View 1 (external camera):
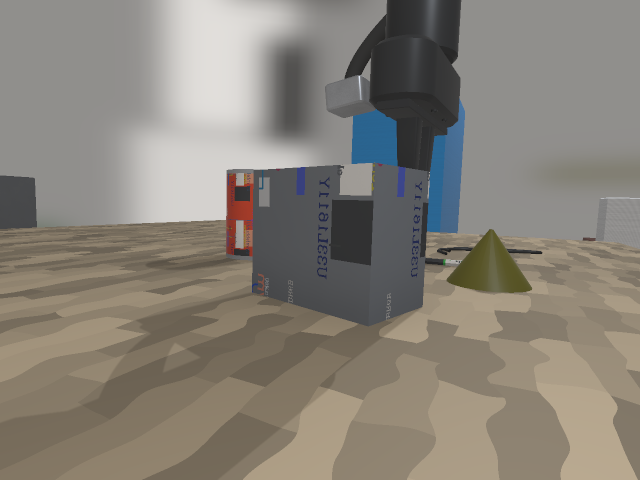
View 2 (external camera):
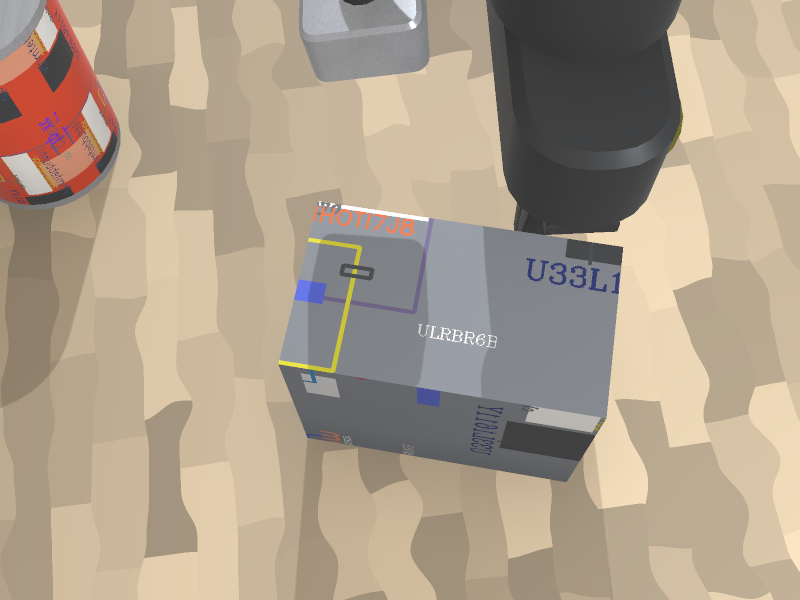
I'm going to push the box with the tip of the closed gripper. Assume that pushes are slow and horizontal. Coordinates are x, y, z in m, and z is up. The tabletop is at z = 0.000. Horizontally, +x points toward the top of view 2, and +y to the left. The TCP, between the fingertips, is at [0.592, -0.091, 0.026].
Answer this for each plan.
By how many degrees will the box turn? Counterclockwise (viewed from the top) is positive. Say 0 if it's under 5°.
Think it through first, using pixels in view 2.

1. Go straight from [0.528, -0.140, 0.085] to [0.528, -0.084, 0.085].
Center of mass: [450, 351]
Path: [685, 319] to [532, 319]
Looking along the push, its line passes 0.001 m left of the center of mass.
That leaves almost no lever to turn it.
Answer: 0
